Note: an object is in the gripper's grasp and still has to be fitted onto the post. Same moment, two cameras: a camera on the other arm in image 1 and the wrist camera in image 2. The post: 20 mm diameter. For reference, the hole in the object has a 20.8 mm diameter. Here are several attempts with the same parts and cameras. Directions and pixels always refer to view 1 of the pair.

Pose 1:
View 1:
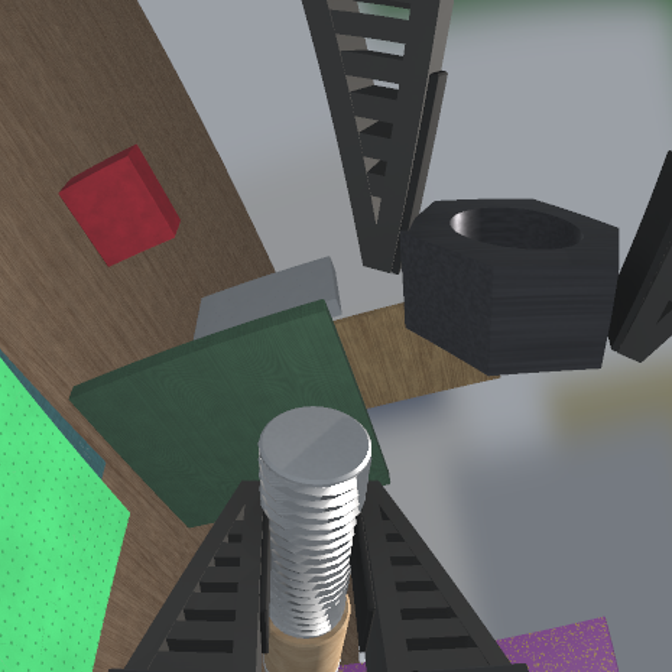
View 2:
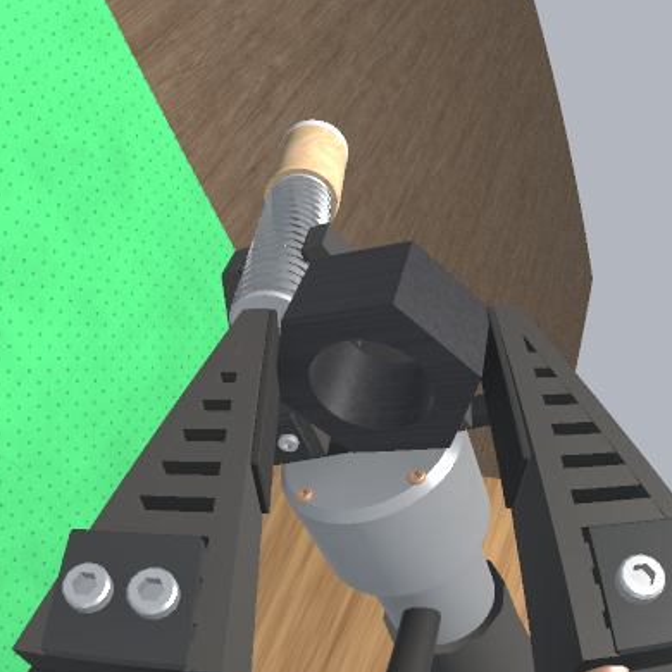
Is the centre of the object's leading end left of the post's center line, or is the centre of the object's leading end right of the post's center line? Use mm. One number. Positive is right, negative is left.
28.6
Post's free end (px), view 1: (315, 440)

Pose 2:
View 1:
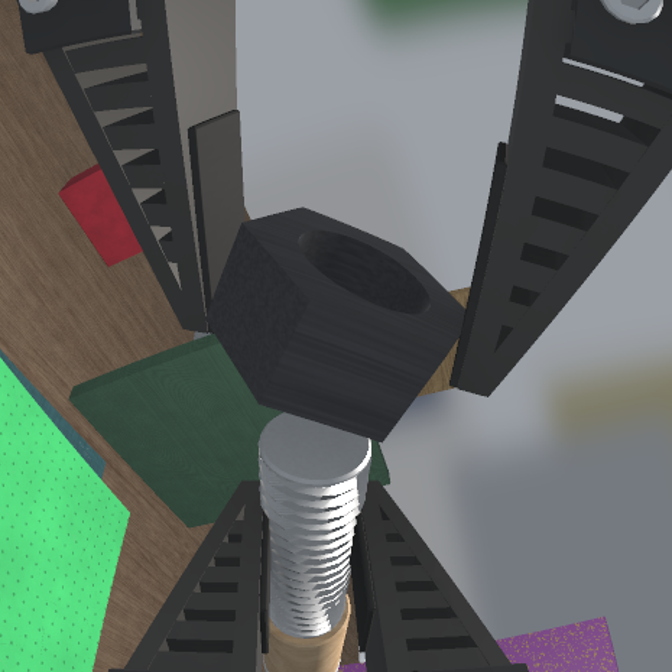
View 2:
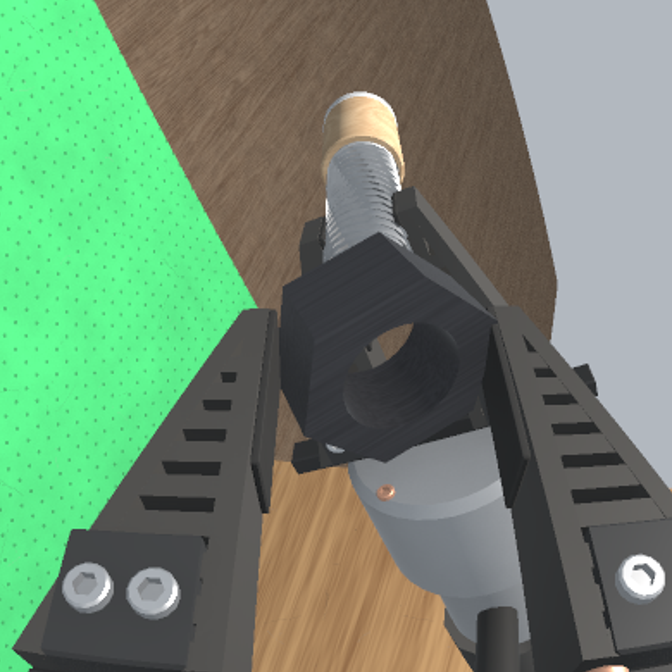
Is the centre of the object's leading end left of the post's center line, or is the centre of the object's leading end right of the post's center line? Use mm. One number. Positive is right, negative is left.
-0.4
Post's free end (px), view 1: (315, 440)

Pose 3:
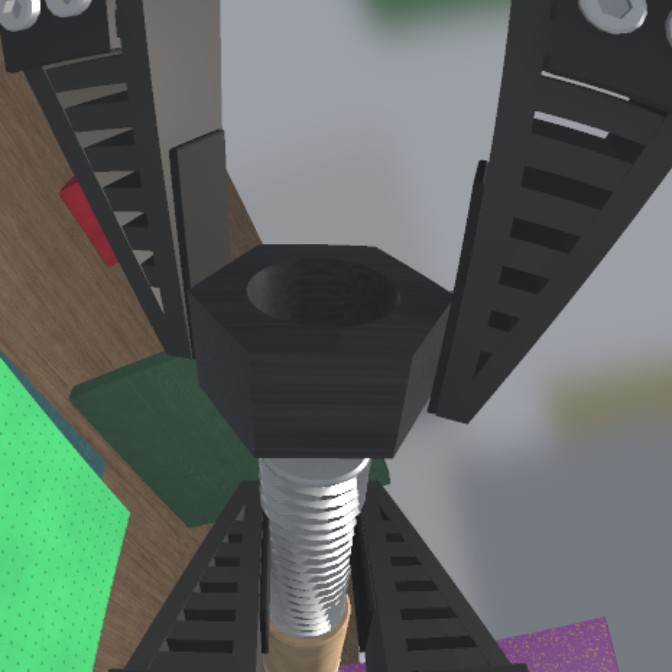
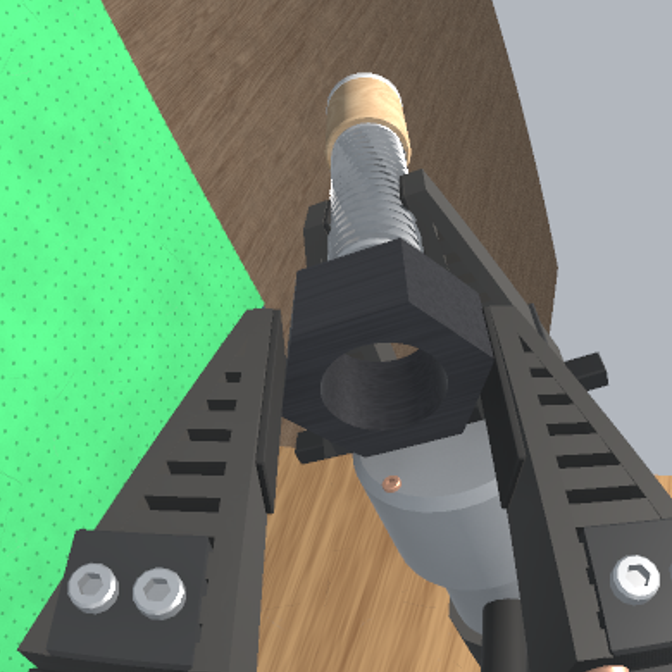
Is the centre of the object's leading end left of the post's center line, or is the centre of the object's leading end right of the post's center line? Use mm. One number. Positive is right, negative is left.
0.0
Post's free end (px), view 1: (315, 440)
